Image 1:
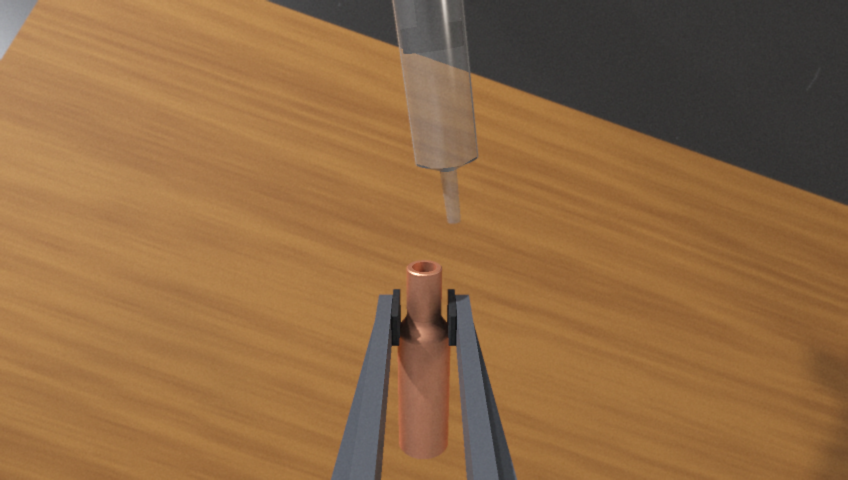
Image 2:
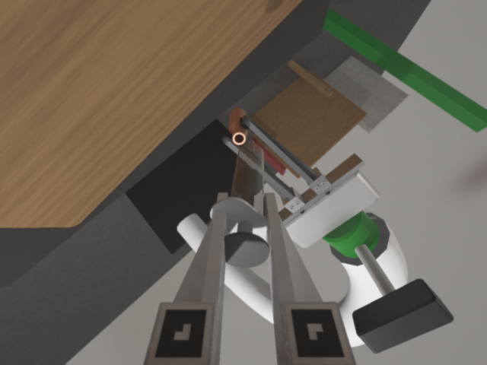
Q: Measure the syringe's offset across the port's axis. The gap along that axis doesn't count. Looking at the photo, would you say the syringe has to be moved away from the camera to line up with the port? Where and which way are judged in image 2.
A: Yes

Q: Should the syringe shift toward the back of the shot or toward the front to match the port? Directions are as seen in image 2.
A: Toward the back

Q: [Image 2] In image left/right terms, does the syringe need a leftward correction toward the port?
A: Yes

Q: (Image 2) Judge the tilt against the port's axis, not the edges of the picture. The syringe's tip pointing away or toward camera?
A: toward

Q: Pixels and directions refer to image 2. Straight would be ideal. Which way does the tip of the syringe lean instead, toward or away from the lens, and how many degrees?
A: Toward the lens, 5°

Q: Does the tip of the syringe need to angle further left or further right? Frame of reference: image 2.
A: Further left

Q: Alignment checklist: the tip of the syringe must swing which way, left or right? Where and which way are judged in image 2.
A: left

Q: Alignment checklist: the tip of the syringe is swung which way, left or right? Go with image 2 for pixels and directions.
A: right
